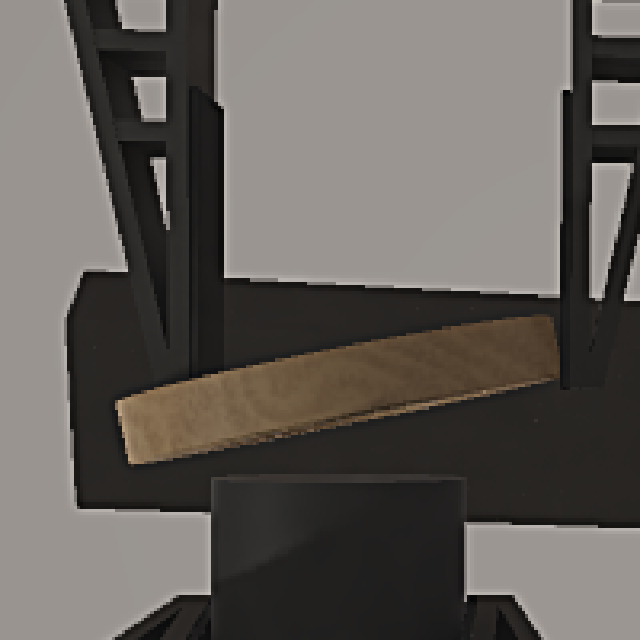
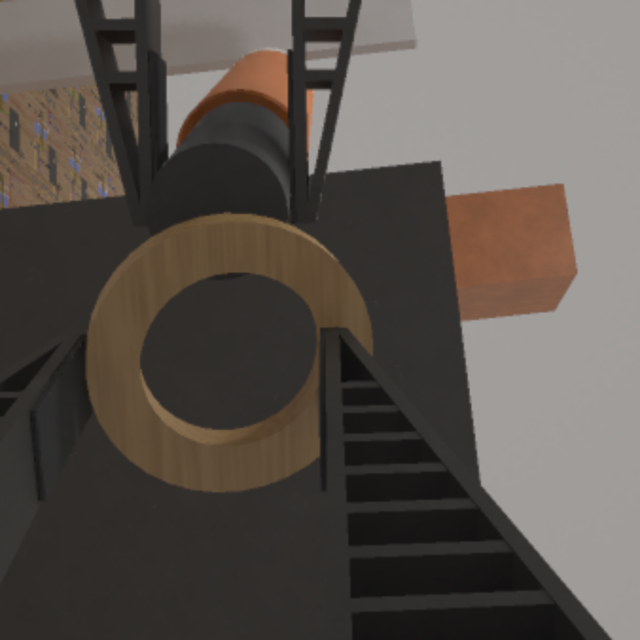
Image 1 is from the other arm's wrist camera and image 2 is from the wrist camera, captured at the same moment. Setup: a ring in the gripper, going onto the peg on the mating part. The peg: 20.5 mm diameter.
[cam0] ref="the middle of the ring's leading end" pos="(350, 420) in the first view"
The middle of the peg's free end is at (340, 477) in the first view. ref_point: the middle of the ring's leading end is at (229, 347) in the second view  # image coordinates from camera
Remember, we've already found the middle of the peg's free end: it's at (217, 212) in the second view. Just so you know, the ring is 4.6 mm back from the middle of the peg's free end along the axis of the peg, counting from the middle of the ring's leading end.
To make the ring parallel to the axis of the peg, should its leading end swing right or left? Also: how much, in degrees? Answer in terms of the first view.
left, 12°
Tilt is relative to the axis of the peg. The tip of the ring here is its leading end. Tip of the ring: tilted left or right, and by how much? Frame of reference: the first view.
Right by 12°
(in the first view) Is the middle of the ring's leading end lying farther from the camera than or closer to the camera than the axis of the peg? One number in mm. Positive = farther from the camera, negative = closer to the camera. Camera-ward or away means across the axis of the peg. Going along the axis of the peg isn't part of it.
19.2
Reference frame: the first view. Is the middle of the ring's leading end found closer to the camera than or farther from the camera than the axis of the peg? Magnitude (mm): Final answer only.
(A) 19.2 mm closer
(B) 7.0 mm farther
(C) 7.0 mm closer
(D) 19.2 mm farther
D
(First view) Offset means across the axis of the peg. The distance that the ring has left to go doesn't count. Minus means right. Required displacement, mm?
0.9 mm
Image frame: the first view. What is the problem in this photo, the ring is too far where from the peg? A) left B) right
B
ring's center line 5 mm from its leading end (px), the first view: (339, 367)
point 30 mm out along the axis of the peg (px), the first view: (341, 111)
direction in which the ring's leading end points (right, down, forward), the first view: [0.20, 0.98, 0.02]
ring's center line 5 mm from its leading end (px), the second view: (234, 359)
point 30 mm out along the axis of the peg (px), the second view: (191, 270)
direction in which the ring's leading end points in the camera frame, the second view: [-0.27, -0.24, 0.93]
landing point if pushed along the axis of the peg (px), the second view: (232, 336)
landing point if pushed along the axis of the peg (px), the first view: (350, 469)
